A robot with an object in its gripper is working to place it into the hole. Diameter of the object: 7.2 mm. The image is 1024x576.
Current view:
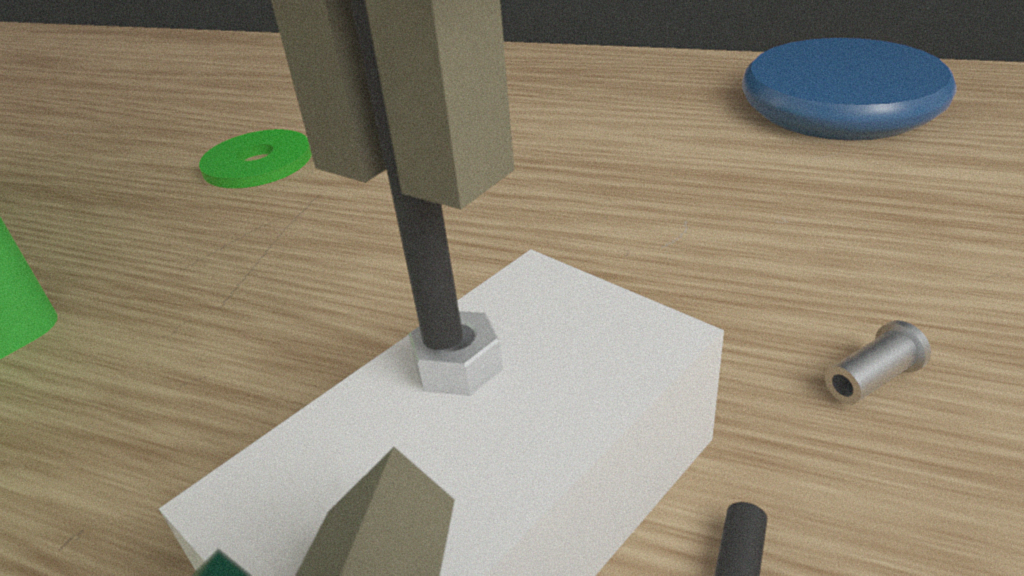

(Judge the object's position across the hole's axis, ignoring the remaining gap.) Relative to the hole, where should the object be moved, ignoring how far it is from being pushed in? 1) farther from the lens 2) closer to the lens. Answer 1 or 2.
1
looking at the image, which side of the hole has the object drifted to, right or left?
left
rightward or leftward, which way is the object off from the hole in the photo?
leftward
